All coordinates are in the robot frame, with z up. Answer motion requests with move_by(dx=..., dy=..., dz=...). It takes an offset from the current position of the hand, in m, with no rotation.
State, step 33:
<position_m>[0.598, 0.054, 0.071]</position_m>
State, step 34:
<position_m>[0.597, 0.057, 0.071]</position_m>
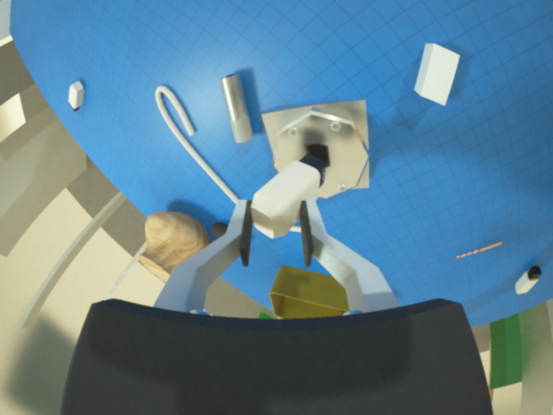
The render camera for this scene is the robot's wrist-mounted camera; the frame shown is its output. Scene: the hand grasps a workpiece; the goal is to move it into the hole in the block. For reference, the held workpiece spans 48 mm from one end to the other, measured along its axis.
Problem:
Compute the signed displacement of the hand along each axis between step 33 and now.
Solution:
[-0.001, 0.003, 0.000]

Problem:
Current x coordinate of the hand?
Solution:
0.597 m
